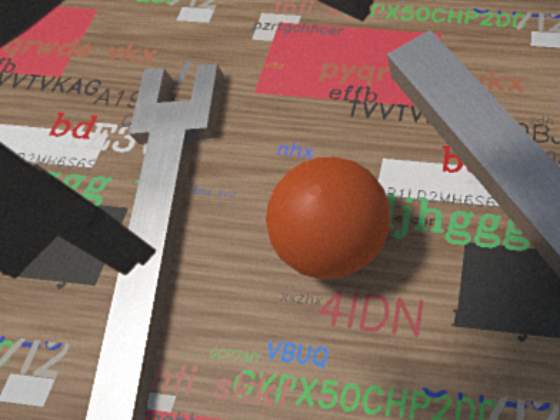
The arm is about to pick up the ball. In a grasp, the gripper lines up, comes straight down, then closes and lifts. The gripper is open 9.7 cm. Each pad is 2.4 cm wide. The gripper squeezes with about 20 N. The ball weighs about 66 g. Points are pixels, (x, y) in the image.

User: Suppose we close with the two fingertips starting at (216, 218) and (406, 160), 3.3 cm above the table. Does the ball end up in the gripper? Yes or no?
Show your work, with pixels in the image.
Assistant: Way in: clear.
The fingers overlap it by 2.6 cm from their tips.
Width at the pads: 5.7 cm
Once gripped, the pads press on it about 15° from head-on.
Weight: about 66 g
Center of mass: (329, 217), 1.6 cm horizontally from the middle of where it's gripped
The pads can hold that.
Answer: Yes
